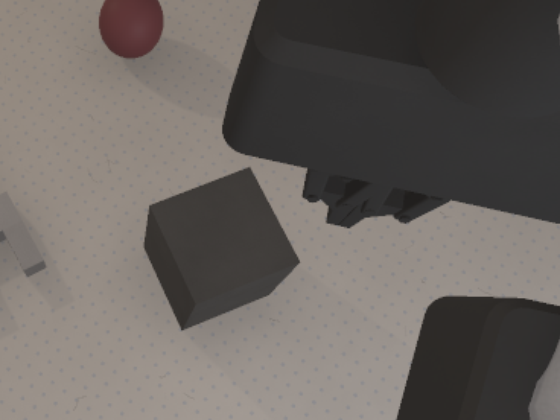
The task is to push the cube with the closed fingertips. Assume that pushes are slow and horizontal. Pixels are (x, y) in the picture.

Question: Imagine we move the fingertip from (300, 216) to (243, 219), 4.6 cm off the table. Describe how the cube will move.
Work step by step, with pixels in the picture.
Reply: In the picture, it goes mostly left.
The center of mass is at (213, 253). Projected to the push's height, it's at (217, 245).
The push's line passes above the center of mass.
Pushing left, above the center of mass, turns it counterclockwise.
Answer: It slides, and turns counterclockwise by about 30° (seen from above).
